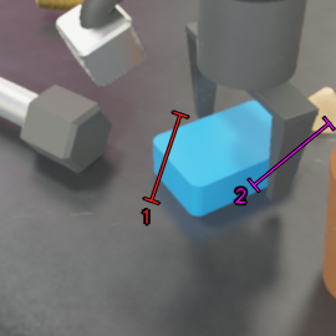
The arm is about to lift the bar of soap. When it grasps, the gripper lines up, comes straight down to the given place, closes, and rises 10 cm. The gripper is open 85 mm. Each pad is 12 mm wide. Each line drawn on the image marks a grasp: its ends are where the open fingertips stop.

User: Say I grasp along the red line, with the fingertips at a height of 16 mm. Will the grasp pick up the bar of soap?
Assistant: No
